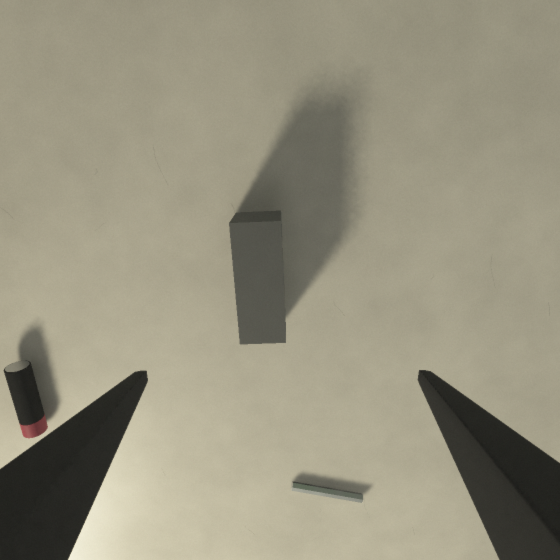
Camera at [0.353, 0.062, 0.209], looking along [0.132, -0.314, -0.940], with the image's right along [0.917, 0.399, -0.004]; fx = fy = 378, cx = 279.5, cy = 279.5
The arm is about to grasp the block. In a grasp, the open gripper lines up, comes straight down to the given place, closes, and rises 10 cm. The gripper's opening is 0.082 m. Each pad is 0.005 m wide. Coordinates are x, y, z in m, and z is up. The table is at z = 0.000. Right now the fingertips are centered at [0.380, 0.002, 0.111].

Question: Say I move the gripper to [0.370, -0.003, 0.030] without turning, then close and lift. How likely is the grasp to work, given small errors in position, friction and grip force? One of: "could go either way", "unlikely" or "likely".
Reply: could go either way

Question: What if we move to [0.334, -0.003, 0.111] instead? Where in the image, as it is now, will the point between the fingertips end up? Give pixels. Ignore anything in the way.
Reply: [130, 332]

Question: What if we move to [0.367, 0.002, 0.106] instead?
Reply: [243, 350]

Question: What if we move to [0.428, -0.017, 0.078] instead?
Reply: [369, 403]

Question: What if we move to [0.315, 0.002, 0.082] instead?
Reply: [114, 264]

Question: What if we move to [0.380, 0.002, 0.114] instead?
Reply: [283, 381]

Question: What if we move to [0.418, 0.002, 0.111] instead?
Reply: [391, 416]

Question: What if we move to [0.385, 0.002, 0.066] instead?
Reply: [292, 317]

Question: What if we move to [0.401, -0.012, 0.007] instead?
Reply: [305, 301]
